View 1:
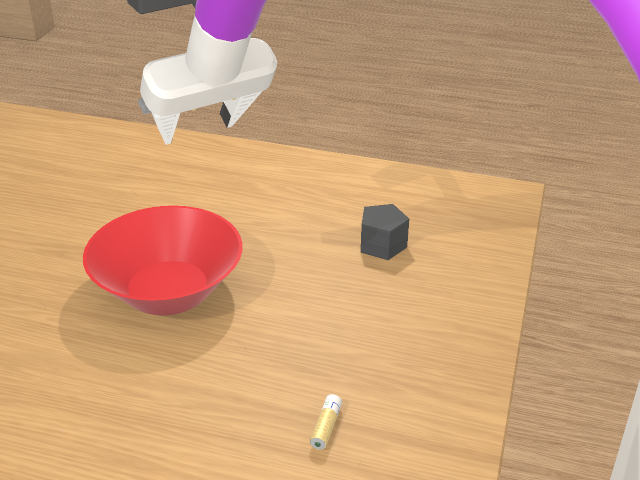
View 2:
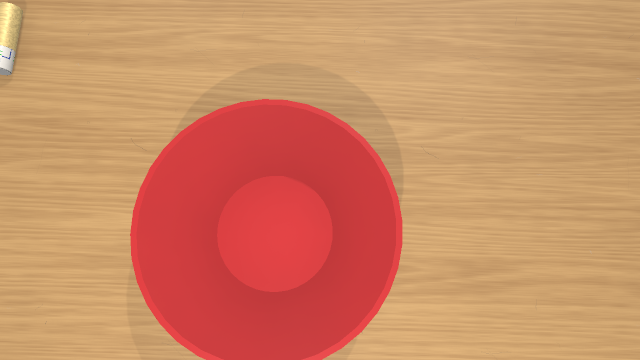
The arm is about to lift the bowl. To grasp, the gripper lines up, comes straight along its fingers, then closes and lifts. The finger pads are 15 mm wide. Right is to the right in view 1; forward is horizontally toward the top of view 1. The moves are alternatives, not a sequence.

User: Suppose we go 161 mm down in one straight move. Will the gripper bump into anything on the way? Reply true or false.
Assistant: true

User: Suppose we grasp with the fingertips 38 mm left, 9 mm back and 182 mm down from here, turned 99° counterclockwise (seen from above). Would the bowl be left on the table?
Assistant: Yes.

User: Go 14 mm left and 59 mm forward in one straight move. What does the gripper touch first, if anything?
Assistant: Nothing

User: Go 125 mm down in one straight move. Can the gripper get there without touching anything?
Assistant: Yes

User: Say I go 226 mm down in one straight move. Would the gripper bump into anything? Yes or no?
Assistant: Yes
